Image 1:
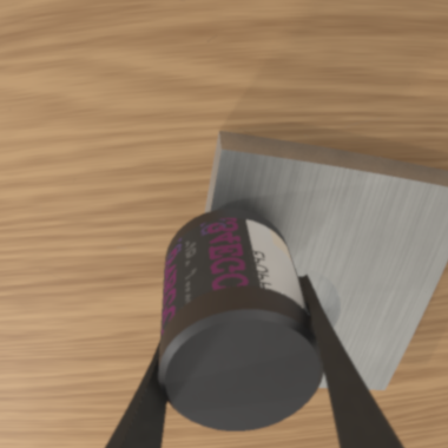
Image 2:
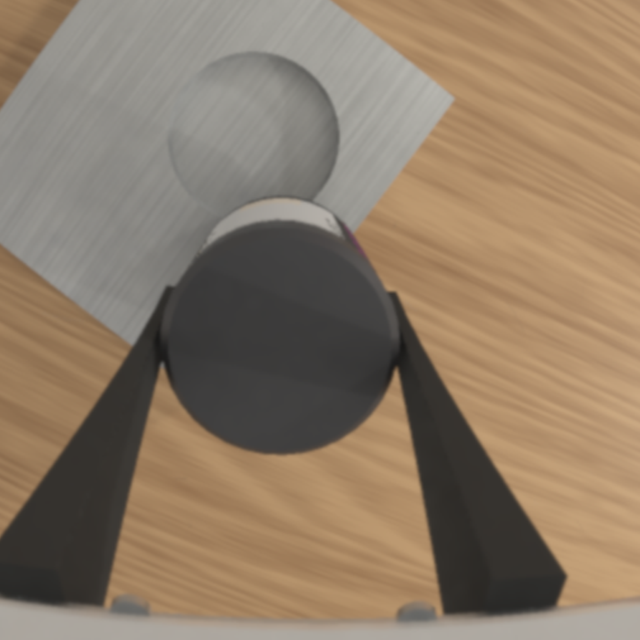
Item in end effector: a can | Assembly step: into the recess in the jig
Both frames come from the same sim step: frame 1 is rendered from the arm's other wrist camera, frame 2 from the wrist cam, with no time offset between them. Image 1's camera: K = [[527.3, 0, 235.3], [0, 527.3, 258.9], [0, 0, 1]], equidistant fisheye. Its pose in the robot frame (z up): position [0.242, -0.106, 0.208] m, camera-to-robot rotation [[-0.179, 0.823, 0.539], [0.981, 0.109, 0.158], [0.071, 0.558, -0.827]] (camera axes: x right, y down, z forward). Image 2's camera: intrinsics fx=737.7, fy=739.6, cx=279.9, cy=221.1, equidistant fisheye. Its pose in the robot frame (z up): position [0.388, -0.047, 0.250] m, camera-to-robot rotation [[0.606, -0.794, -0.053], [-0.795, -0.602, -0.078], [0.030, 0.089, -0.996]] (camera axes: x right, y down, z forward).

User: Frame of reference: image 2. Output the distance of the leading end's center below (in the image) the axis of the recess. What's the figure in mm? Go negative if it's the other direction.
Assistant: 43
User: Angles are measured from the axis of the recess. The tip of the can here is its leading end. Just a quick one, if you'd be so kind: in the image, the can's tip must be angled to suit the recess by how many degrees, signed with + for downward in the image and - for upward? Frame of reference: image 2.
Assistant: +3°
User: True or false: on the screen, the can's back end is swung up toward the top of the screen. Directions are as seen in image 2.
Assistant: False
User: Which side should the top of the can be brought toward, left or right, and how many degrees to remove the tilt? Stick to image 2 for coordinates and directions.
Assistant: Right, 2°
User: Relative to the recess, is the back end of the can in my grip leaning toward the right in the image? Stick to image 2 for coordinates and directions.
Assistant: No
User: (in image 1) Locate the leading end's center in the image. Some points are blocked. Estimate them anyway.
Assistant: [227, 263]
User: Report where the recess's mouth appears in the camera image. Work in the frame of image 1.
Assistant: [285, 314]
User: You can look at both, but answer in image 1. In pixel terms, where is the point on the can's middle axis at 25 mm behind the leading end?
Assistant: [231, 297]
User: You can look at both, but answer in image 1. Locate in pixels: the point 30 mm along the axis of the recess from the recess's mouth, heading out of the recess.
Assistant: [295, 358]
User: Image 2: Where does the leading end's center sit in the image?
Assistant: [281, 279]
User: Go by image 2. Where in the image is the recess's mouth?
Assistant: [253, 137]
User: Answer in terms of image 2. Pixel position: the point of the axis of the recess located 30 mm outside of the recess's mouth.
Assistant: [252, 134]
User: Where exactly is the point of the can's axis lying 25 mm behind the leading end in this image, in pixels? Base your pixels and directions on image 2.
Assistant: [280, 299]
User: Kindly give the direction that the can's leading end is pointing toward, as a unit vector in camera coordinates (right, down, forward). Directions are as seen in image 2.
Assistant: [0.01, -0.13, 0.99]
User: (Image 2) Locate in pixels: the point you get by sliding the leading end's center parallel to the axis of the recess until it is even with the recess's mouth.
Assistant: [280, 276]
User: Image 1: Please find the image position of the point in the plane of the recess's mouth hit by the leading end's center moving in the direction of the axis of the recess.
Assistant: [226, 254]
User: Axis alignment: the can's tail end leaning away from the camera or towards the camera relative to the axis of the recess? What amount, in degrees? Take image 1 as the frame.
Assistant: 3° towards
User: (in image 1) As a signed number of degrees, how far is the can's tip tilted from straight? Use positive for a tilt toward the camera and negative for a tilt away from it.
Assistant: -3°
